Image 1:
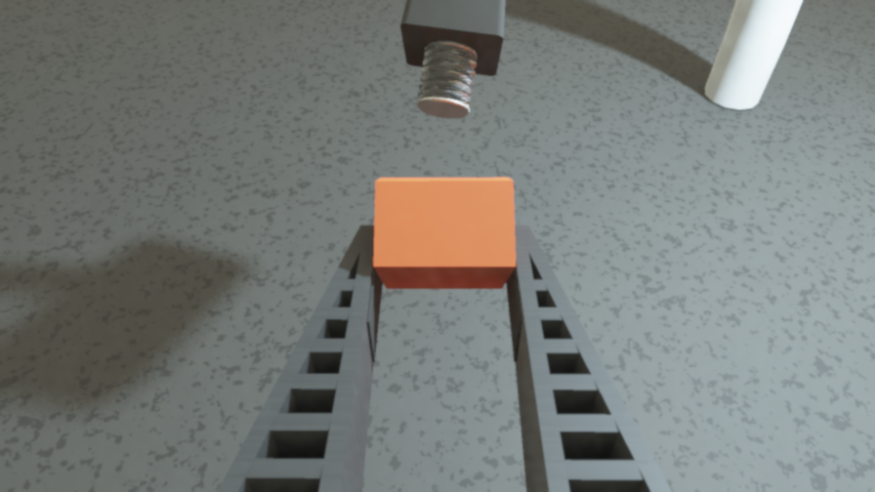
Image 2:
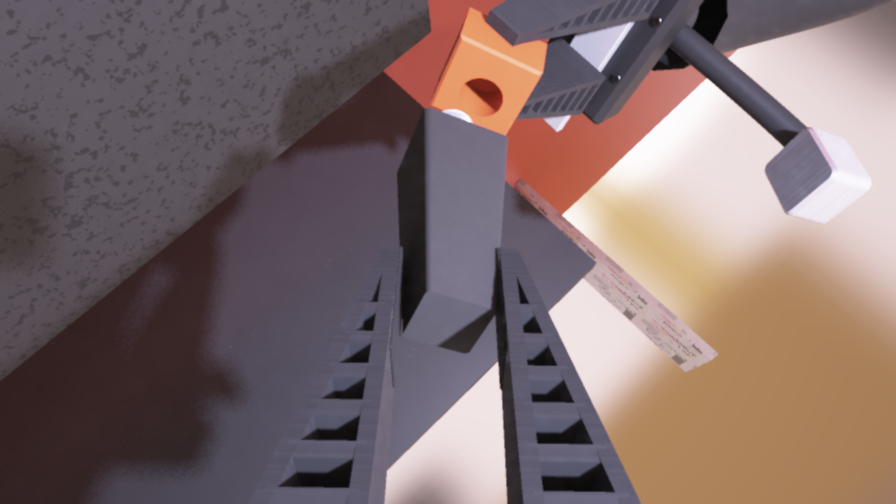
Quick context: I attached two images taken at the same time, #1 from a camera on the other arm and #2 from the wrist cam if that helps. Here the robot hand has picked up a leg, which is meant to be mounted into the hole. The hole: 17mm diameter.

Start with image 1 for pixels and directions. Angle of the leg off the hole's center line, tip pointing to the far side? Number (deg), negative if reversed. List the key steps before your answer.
Tip at (442, 110)
30 mm back along its center line: (457, 12)
If it were straight, that would be at (442, 18)
The difference has a component of 7.7 px to the near side
At about 2.03 px/mm, that's 7.7 / 2.03 = 3.8 mm
Its back end leans asin(3.8 / 30) = 7° that way, so its tip points to the far side
=> 7
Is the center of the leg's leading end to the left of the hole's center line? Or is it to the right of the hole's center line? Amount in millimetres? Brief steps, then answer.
Tip at (442, 110), hole at (432, 196)
Gap along the axis ≈ 28.9 mm
Pushed straight in, it lands at (443, 205)
Its miss has a component of 10.8 px right
Scale that way ≈ 3.67 px/mm
Offset = 10.8 / 3.67 = 2.9 mm
=> 2.9 mm right
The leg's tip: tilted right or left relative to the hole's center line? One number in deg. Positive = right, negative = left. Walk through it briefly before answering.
Tip at (442, 110)
30 mm back along its center line: (457, 12)
If it were straight, that would be at (442, 18)
The difference has a component of 14.2 px right
At about 3.35 px/mm, that's 14.2 / 3.35 = 4.2 mm
Its back end leans asin(4.2 / 30) = 8° that way, so its tip points left
=> -8
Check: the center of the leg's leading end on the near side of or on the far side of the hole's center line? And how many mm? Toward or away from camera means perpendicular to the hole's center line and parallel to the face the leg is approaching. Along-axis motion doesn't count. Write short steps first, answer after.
Image 1: tip at (442, 110), hole at (432, 196)
Image 2: tip at (451, 128), hole at (480, 97)
Let g be the gap along the axis, d the offset away from image 1's camera, and s the offset to the right in image 1
s ≈ 2.9 mm
In image 1 it looks 25.1 mm out along the axis: 0.95 g - 0.31 d = 25.1
In image 2 it looks -7.1 mm across the axis (right is positive): -0.98 d + 0.18 s = -7.1
Solving: g = 29.0 mm, d = 7.8 mm
=> 7.8 mm to the far side
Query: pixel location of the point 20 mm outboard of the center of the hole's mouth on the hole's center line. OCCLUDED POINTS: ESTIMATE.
(432, 127)
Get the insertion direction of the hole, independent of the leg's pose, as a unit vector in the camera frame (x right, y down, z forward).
[0.00, 0.97, -0.23]
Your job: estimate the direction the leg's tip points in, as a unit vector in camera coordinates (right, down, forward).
[-0.14, 0.98, -0.10]
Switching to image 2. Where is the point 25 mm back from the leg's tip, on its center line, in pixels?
(450, 170)
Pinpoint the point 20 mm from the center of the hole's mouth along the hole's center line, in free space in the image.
(472, 128)
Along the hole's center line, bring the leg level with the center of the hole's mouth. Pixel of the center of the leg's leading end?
(465, 83)
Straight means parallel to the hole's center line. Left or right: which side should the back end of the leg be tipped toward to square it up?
Left
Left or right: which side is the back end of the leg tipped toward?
Right
